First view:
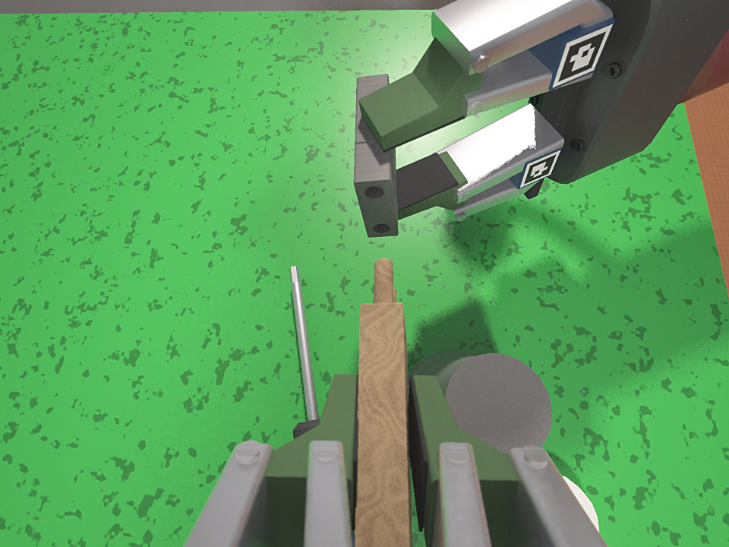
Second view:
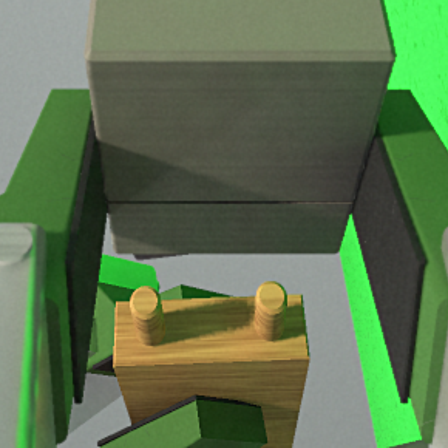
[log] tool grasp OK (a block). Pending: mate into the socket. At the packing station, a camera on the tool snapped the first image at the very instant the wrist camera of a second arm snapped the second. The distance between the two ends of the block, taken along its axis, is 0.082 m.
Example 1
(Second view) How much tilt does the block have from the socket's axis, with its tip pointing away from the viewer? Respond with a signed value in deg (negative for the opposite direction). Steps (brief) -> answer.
Tip at [208, 298]
50 mm back along its center line: [213, 386]
If it were straight, that would be at [204, 389]
The difference has a component of 3.9 px away from the viewer
At about 5.36 px/mm, that's 3.9 / 5.36 = 0.7 mm
Its tail end leans asin(0.7 / 50) = 1° that way, so its tip points toward the viewer
=> -1
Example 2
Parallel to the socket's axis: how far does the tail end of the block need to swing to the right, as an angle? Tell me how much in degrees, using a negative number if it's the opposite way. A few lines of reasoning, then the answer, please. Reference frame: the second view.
Tip at [208, 298]
50 mm back along its center line: [213, 386]
If it were straight, that would be at [204, 389]
The difference has a component of 8.4 px to the right
At about 4.69 px/mm, that's 8.4 / 4.69 = 1.8 mm
Its tail end leans asin(1.8 / 50) = 2° that way, so its tip points to the left
=> -2
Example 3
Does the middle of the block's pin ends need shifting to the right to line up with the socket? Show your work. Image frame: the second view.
Tip at [208, 298], socket at [225, 214]
Gap along the axis ≈ 25.9 mm
Pushed straight in, it lands at [211, 231]
Its miss has a component of 13.3 px to the left
Scale that way ≈ 6.64 px/mm
Offset = 13.3 / 6.64 = 2.0 mm
=> yes
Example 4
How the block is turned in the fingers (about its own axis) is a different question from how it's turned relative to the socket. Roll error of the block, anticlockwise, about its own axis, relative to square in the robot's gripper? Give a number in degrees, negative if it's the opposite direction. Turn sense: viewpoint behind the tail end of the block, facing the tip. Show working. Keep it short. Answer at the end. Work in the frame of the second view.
Across its tip, its midline runs from [130, 301] to [287, 295]
Square in the fingers, that would run from [130, 312] to [285, 285]
So it's rolled about 7° anticlockwise
=> 7
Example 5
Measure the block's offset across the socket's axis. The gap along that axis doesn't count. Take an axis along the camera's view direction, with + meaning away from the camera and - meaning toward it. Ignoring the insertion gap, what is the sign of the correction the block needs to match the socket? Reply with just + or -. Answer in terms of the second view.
+
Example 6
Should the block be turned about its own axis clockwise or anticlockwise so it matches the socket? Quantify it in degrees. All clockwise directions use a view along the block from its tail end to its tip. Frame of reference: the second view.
anticlockwise, 1 degree
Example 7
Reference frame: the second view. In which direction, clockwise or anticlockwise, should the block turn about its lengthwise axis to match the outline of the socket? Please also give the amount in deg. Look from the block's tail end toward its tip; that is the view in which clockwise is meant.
anticlockwise, 1 degree
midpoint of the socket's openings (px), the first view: [378, 211]
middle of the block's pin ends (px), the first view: [386, 276]
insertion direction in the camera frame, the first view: [0.01, -0.89, 0.46]
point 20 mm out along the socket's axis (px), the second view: [221, 268]
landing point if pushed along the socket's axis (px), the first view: [385, 207]
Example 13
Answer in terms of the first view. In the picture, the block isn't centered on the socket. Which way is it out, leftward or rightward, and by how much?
Rightward, 2.4 mm
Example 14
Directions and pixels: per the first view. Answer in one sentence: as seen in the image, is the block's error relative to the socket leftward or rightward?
Its error is rightward.
